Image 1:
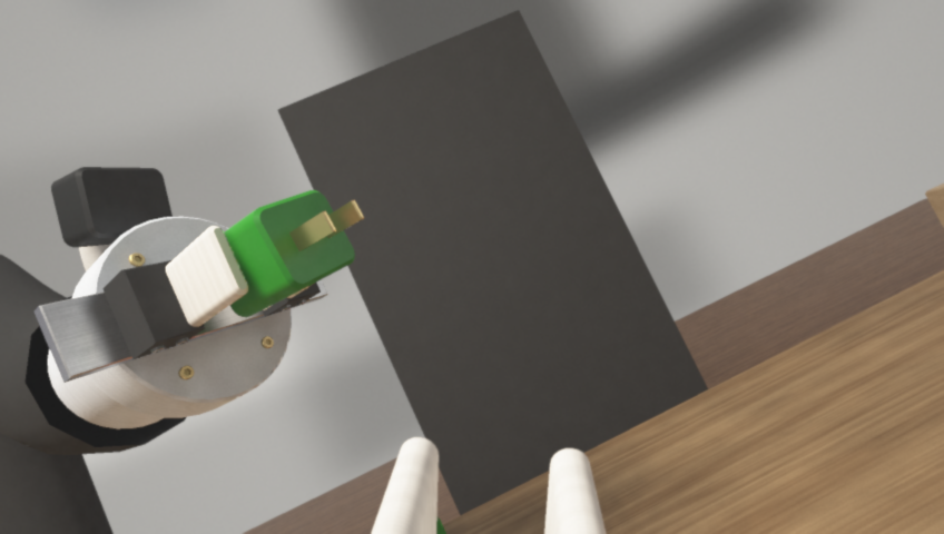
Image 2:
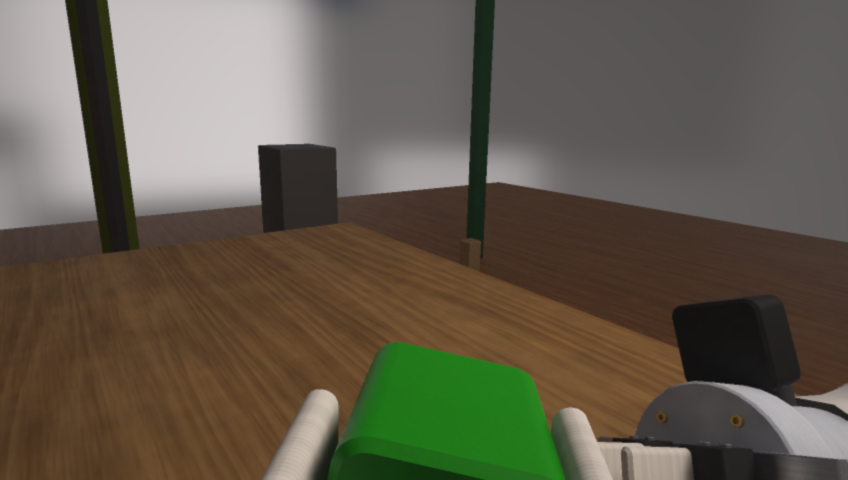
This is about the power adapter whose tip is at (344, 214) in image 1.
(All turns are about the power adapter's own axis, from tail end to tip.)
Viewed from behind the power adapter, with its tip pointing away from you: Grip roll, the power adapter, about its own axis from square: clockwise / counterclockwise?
clockwise
